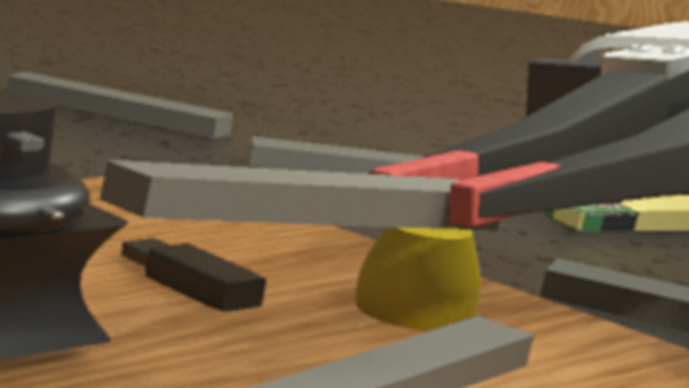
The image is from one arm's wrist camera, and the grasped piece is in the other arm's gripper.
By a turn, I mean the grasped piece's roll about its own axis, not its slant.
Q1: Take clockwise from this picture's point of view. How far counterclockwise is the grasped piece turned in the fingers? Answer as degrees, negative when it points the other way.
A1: -6

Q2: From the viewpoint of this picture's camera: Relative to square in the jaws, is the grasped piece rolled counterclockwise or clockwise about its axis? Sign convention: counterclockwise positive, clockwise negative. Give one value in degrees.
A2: -6
